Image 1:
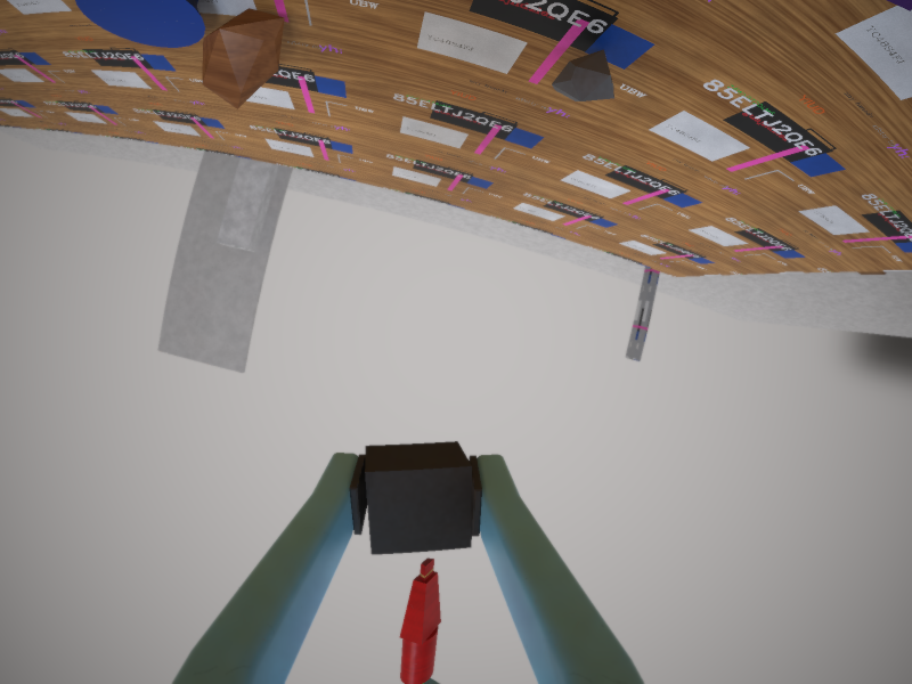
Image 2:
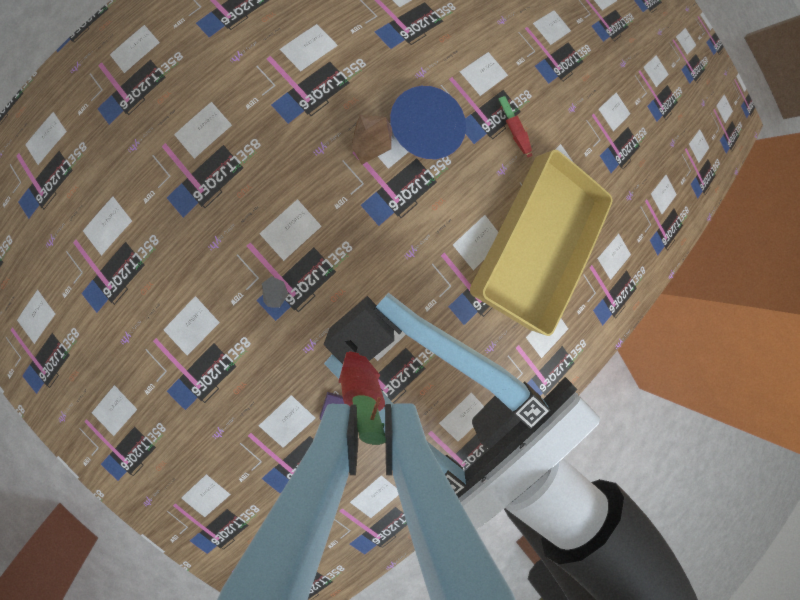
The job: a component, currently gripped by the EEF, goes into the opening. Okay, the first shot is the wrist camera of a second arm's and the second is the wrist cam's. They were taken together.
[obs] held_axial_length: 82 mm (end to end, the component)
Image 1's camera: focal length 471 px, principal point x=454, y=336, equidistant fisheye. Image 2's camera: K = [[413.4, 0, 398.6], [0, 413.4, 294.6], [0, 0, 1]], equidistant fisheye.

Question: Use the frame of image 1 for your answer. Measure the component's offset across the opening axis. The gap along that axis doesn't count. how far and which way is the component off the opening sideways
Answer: 0.9 mm left

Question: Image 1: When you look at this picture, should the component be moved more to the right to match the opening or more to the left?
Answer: right

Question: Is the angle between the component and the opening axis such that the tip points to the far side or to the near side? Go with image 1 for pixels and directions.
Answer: far side

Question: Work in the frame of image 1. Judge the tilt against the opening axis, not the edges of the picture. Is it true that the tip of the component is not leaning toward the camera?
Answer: Yes
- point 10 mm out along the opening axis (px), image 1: x=429, y=554
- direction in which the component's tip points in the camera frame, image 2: [-0.18, -0.24, 0.95]
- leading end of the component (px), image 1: x=427, y=561
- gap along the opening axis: 1.20 cm

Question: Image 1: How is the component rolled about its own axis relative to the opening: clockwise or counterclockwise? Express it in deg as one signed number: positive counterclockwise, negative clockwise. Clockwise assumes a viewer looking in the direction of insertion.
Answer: +31

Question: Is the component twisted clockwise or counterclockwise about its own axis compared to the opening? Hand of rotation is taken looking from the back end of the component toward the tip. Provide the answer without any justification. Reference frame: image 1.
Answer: counterclockwise
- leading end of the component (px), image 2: x=353, y=354
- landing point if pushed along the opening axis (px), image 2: x=355, y=346
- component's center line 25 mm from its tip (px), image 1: x=422, y=618

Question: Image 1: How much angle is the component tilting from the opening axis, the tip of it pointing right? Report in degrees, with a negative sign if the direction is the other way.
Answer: +6
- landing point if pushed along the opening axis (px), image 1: x=426, y=533
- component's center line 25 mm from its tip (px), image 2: x=358, y=373

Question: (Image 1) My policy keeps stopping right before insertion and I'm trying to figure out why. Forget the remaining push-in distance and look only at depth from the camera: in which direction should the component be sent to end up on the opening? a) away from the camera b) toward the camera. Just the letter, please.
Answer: a

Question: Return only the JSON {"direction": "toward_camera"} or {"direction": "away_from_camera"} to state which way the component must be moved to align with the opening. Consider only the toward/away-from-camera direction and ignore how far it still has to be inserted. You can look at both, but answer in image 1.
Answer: {"direction": "away_from_camera"}
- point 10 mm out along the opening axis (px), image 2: x=350, y=352
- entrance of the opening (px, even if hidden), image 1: x=428, y=531
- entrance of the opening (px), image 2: x=352, y=345

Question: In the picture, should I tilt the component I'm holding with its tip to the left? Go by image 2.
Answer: No

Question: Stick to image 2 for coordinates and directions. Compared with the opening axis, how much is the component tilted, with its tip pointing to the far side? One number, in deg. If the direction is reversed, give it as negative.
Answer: +2
